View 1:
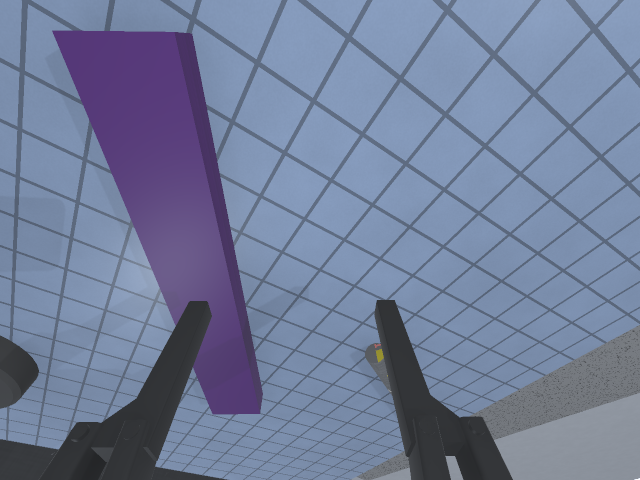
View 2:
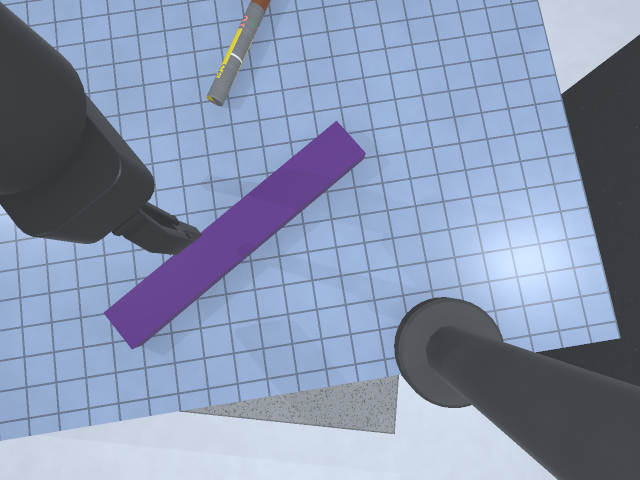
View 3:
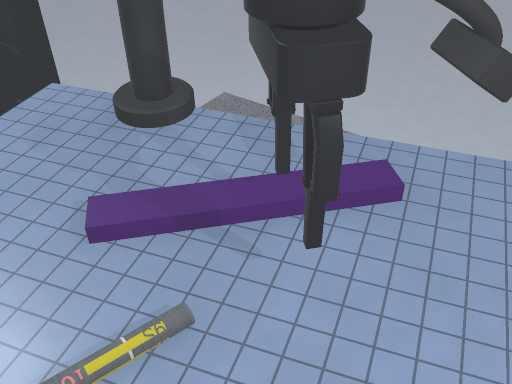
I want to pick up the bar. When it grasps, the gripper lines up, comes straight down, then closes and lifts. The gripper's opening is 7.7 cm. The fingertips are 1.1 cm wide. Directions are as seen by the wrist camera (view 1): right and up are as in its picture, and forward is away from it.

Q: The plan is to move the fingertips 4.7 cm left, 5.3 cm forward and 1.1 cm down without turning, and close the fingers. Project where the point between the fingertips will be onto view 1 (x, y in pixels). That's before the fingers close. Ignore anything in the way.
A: [229, 306]

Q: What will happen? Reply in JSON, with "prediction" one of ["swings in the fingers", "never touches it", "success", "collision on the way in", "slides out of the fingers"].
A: {"prediction": "success"}

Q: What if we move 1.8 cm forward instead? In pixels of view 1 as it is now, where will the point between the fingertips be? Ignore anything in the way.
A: [296, 300]

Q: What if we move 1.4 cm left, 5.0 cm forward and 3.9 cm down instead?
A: [278, 351]
